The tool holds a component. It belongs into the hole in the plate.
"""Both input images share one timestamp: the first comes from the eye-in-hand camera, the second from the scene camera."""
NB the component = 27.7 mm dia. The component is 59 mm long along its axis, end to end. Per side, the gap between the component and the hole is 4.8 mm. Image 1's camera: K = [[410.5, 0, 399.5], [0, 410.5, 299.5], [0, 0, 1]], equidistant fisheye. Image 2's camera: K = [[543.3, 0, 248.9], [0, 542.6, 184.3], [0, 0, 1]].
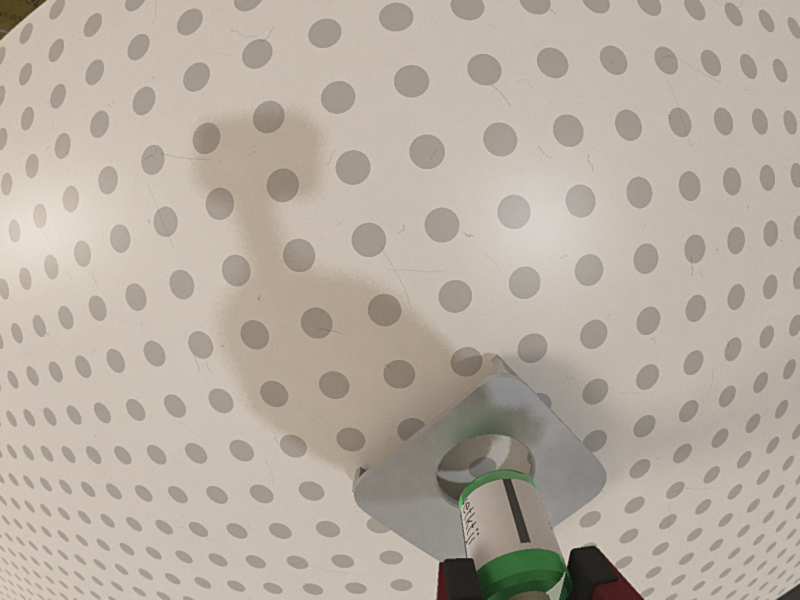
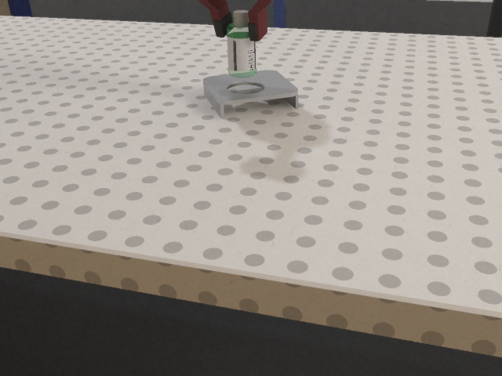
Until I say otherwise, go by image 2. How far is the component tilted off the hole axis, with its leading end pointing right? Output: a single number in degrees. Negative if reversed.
0.1

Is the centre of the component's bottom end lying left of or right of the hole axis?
left

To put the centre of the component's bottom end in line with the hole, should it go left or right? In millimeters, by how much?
2.4 mm right
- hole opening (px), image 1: (485, 475)
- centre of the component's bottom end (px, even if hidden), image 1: (497, 496)
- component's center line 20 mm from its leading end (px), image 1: (507, 536)
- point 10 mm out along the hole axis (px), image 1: (489, 492)
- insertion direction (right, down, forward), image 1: [0.03, -0.25, 0.97]
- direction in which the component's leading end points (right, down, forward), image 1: [0.02, -0.25, 0.97]
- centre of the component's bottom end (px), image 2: (242, 74)
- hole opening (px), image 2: (245, 87)
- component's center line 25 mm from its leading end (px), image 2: (241, 48)
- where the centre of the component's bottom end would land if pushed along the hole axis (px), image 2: (243, 87)
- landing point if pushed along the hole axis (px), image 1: (491, 472)
